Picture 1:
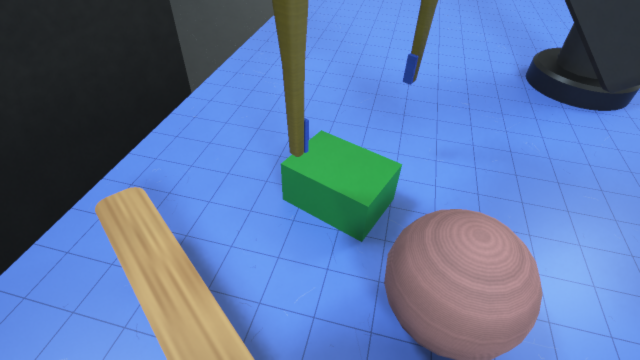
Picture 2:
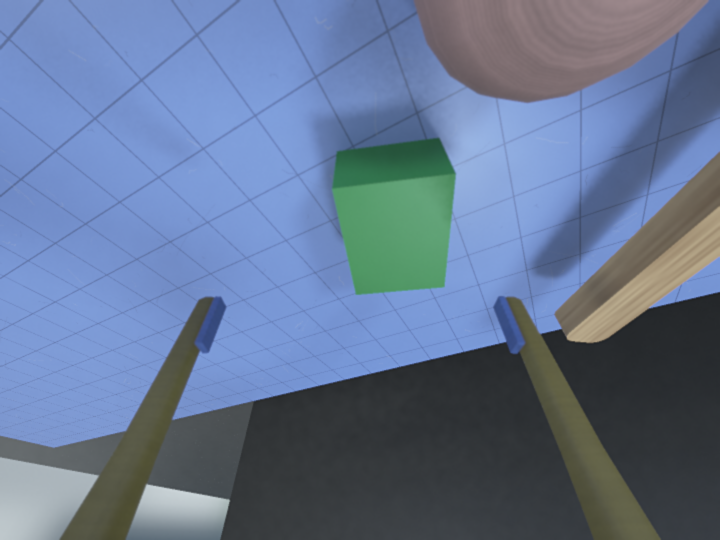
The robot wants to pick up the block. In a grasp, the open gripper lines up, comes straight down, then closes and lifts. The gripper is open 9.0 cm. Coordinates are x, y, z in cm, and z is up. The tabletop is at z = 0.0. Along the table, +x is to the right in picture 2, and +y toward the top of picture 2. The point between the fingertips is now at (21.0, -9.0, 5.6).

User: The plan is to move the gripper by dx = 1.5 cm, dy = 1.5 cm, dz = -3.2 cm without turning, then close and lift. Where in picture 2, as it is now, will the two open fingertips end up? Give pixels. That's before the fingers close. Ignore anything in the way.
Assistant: (280, 207) and (522, 207)

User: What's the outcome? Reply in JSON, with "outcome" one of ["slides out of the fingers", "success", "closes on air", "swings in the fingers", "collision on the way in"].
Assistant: {"outcome": "success"}
